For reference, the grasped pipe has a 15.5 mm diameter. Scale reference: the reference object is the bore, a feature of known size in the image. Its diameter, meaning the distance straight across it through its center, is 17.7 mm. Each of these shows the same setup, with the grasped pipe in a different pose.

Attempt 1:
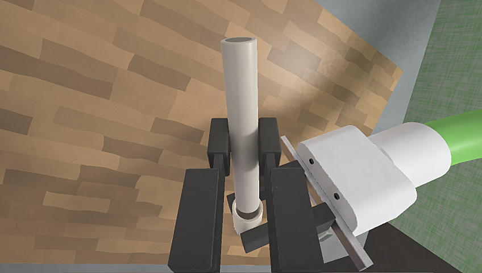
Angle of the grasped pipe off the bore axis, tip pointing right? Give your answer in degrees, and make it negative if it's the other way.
+2.5
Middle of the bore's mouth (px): (247, 207)

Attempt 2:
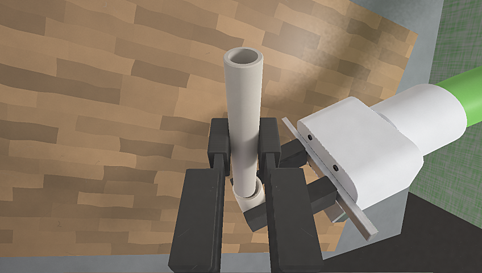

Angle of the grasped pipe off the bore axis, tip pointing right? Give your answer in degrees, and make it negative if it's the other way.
-9.9
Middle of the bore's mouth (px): (246, 186)

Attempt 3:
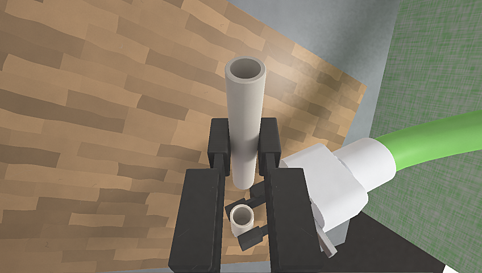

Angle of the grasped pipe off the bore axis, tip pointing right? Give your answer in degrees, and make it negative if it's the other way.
-0.7
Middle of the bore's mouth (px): (241, 215)
